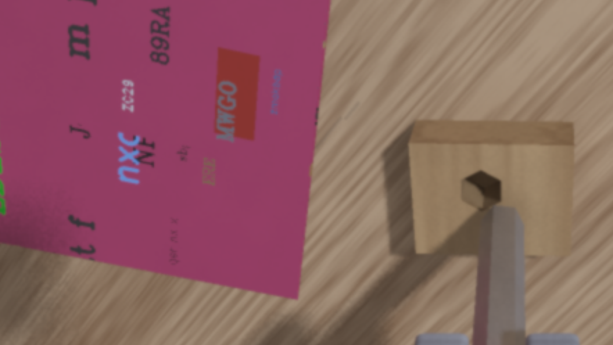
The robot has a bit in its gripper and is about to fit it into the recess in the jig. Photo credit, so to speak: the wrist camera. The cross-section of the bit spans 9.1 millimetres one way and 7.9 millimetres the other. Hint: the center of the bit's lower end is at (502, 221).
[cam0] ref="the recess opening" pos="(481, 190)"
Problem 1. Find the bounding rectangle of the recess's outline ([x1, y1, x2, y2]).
[460, 171, 501, 210]
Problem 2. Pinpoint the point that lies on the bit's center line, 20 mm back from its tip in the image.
(501, 272)
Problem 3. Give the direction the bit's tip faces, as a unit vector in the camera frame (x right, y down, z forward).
[0.00, -0.52, 0.86]
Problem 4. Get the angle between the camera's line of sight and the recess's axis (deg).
28
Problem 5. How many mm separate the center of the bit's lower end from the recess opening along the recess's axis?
4.3 mm
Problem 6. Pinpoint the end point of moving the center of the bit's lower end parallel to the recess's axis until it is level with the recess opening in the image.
(503, 211)
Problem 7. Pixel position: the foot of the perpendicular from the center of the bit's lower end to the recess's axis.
(479, 200)
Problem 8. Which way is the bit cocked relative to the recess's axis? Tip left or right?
left
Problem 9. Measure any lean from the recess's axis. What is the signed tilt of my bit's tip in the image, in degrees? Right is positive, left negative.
-2°
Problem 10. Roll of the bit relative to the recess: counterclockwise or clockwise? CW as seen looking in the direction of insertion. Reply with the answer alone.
counterclockwise
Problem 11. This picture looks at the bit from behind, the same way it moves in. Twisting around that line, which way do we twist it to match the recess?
Clockwise.
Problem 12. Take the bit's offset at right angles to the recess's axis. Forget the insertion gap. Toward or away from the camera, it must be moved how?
Toward the camera
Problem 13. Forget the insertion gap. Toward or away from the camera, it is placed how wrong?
Too far away from the camera
